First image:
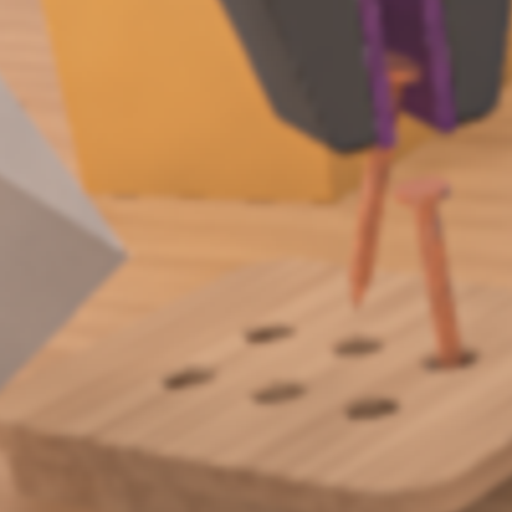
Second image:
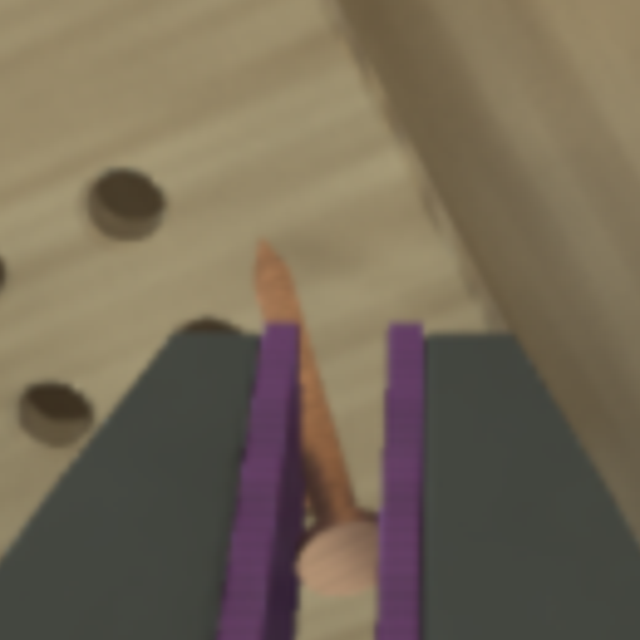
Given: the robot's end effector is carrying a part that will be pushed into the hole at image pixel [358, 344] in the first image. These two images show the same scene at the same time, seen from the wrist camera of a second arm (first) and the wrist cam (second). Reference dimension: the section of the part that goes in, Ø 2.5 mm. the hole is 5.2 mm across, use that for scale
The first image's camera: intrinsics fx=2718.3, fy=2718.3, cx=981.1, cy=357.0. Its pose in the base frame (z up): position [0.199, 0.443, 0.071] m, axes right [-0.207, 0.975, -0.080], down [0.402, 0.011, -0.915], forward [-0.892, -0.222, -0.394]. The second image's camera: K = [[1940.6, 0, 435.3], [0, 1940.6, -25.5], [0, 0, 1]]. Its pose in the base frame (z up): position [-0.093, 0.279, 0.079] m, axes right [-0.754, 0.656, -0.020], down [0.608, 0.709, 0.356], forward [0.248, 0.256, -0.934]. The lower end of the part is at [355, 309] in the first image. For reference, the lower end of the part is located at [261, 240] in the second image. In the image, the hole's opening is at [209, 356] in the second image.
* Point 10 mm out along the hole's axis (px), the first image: [341, 252]
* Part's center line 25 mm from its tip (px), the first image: [392, 85]
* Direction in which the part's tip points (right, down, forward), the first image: [-0.23, 0.90, 0.36]
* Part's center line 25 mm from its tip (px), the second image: [339, 526]
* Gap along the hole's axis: 0 mm
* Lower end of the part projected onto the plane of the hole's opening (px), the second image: [262, 238]
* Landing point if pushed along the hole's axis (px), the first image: [355, 311]
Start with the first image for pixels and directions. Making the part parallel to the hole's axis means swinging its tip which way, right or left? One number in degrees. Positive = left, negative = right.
-18
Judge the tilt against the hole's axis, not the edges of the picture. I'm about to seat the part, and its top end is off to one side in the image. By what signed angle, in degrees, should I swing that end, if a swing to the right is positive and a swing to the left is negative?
-18°
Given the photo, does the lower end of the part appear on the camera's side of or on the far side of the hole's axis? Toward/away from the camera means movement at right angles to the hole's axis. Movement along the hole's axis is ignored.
Far side
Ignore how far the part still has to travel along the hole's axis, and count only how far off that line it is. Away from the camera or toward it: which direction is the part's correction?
Toward the camera.
